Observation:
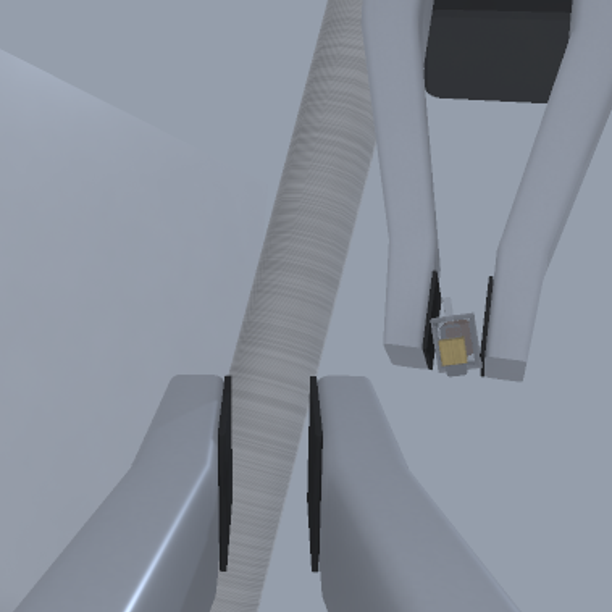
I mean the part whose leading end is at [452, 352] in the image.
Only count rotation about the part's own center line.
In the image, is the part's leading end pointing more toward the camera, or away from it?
toward

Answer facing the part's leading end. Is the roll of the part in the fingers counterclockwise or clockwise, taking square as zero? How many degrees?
counterclockwise, 14.7 degrees

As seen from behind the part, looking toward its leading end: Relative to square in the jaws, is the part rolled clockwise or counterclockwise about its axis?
clockwise
